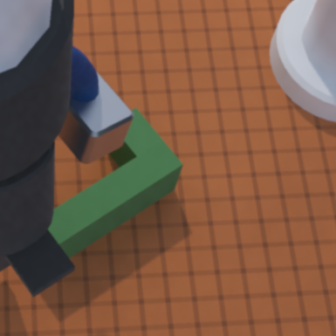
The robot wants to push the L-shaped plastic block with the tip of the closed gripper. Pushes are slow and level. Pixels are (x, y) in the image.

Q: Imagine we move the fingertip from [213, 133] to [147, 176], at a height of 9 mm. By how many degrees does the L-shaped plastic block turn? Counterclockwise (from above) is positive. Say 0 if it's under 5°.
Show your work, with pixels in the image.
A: In the image, it goes mostly left.
The center of mass is at [112, 192]. Projected to the push's height, it's at [111, 197].
The push's line passes through the center of mass.
Pushing left, through the center of mass, slides it with almost no turn.
Answer: 0
